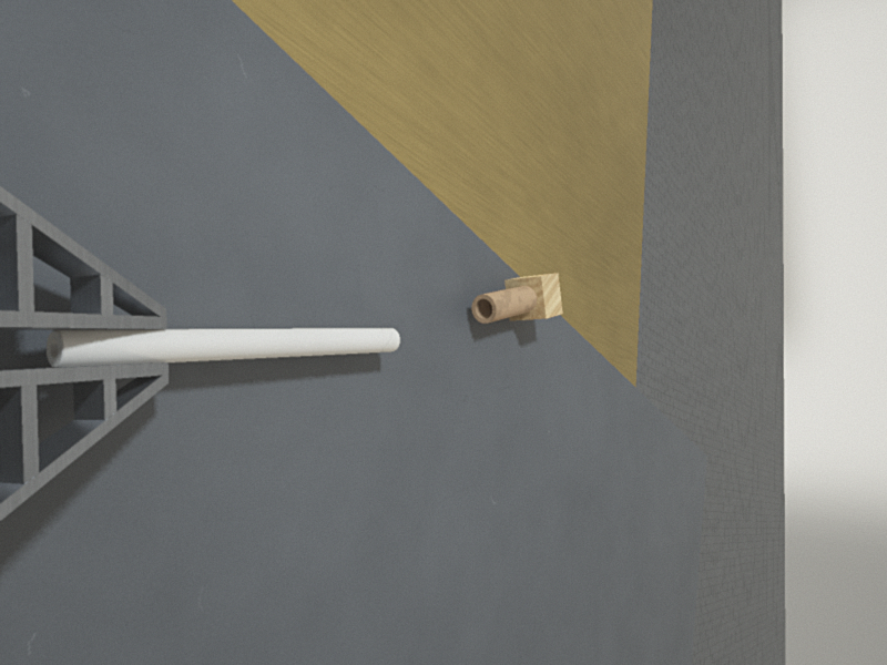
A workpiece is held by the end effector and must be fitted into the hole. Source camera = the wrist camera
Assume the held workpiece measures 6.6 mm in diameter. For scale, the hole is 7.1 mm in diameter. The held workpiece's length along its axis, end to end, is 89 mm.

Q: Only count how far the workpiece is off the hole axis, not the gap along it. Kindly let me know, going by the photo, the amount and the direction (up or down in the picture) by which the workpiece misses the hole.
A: Down, 2.5 mm
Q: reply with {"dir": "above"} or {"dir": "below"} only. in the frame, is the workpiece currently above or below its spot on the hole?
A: {"dir": "below"}
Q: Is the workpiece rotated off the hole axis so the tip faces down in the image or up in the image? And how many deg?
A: 8.4 deg down
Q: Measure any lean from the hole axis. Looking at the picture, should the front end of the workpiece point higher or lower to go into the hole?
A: higher
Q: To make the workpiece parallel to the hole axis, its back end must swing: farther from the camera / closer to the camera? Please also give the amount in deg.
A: 1.9 deg farther
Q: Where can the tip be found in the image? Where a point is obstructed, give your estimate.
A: (390, 340)
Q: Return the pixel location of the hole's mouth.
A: (483, 308)
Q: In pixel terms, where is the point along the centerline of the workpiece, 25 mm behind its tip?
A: (325, 341)
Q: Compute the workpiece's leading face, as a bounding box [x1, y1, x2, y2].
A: [382, 328, 399, 351]
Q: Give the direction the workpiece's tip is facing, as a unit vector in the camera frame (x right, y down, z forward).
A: [0.60, -0.01, 0.80]
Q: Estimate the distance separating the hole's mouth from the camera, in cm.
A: 22.5 cm
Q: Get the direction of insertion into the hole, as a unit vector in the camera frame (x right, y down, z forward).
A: [0.59, -0.16, 0.79]
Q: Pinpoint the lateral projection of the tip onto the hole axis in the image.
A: (389, 331)
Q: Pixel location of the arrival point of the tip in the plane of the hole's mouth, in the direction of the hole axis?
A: (484, 316)
